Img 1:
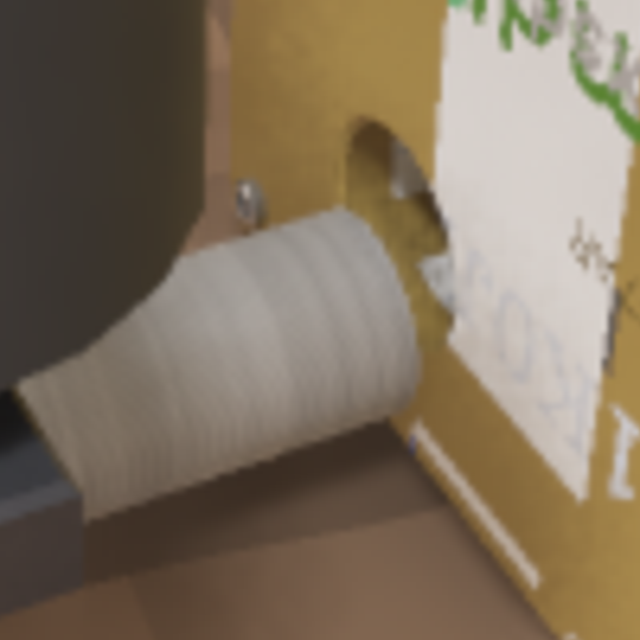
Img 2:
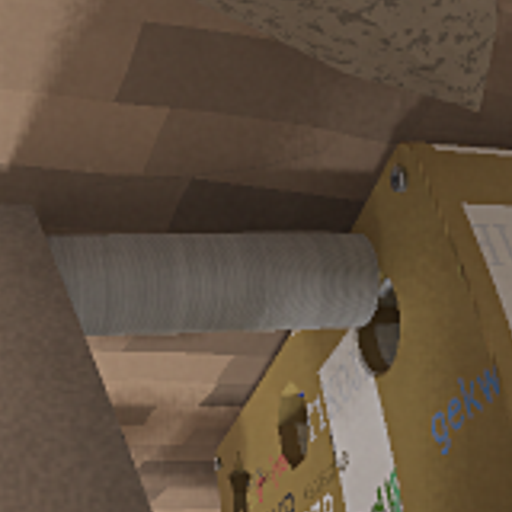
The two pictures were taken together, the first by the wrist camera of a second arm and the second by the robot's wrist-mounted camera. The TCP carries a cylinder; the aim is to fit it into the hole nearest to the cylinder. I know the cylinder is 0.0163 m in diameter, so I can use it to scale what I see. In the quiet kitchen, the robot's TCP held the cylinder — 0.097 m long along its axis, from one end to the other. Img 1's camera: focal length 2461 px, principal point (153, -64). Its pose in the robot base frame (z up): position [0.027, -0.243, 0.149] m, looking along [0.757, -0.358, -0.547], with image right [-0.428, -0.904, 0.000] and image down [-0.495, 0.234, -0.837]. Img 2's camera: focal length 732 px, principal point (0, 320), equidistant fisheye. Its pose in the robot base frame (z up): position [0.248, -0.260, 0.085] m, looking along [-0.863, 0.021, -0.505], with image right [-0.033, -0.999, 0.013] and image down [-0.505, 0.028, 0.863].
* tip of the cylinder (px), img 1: (364, 310)
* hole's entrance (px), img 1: (393, 234)
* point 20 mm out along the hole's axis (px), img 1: (153, 311)
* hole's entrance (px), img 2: (373, 322)
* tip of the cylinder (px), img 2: (357, 280)
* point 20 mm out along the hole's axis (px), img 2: (266, 326)
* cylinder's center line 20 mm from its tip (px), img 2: (251, 281)
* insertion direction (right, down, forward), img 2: [1.00, -0.03, -0.02]
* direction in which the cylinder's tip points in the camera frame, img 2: [1.00, -0.03, -0.02]
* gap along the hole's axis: 1 mm
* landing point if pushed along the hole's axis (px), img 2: (364, 280)
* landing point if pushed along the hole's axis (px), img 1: (380, 304)
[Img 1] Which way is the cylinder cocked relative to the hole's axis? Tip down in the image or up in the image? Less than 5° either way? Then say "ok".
ok
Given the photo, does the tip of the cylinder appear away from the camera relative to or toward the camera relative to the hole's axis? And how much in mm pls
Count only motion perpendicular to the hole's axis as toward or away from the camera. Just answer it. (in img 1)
away, 6 mm
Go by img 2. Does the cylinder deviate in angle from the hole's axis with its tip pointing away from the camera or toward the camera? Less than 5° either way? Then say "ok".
ok
